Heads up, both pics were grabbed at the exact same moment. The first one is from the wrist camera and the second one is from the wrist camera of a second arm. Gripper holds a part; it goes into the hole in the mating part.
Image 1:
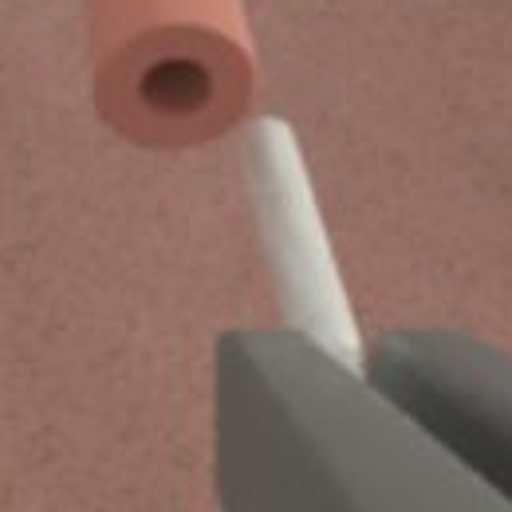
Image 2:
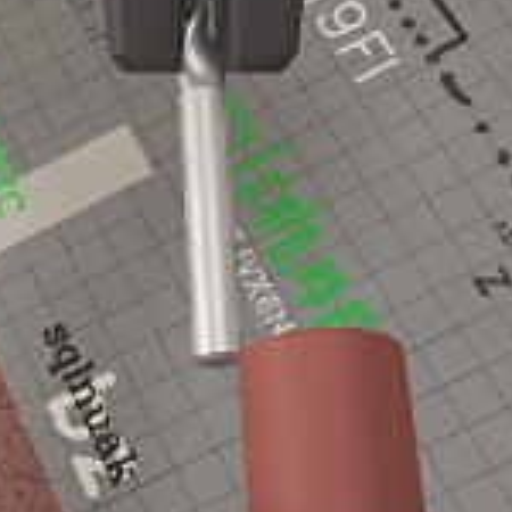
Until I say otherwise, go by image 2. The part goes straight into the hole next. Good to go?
No. Swing the part's rear end 3° away from the camera, pivoting on its leading end. Move the part 8 mm right and 3 mm towards the camera. Then push it straight in.

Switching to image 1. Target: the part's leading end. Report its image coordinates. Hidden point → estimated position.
[263, 137]

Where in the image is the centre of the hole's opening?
[175, 88]

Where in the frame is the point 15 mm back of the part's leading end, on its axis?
[298, 254]

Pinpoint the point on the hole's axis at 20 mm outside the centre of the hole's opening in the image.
[209, 256]

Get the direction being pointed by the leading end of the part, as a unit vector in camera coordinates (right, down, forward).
[-0.01, -0.49, 0.87]

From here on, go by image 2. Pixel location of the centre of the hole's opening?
[319, 351]

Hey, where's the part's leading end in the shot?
[219, 363]

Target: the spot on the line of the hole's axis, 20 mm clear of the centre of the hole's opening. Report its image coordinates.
[297, 138]

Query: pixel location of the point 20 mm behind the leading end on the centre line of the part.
[205, 152]

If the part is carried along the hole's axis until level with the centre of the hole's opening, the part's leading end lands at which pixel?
[219, 368]

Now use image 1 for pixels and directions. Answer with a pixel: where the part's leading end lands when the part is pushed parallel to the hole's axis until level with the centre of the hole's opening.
[262, 134]

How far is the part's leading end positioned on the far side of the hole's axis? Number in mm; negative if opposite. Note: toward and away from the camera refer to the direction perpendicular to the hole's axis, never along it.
7

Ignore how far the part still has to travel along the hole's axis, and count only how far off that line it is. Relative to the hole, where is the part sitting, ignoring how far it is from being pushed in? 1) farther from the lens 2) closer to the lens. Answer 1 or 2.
1

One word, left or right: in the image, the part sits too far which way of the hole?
right

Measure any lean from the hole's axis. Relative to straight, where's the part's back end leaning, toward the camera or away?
It's leaning toward the camera.

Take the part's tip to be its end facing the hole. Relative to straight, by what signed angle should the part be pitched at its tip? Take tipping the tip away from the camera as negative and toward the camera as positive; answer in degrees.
+3°
